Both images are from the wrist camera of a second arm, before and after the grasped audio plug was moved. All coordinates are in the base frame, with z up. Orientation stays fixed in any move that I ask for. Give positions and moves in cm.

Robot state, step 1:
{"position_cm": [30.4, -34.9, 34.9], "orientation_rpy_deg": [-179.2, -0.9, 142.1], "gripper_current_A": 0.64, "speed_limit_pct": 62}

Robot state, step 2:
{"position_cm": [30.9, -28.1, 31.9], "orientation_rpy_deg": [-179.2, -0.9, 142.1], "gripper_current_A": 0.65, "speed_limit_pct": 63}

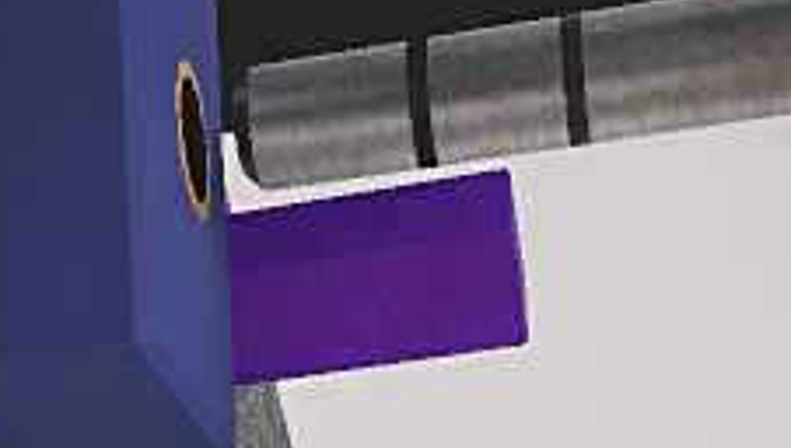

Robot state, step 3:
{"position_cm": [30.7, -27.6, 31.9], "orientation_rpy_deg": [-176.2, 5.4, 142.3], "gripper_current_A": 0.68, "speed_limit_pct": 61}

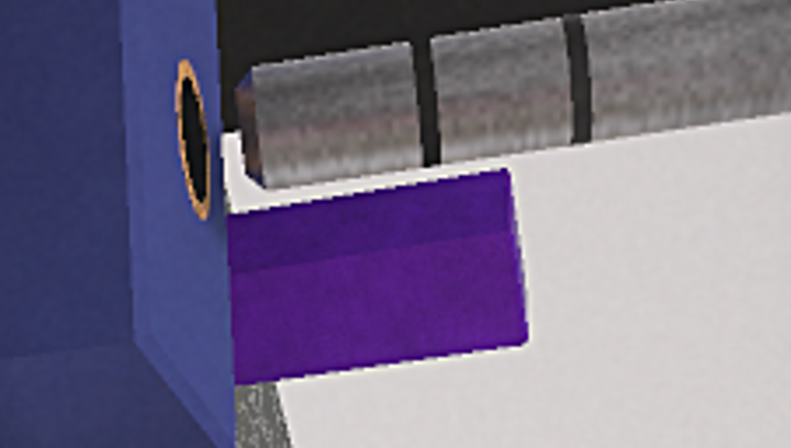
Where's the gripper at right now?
[30.7, -27.6, 31.9]
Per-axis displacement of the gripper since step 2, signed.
[-0.2, 0.5, 0.0]
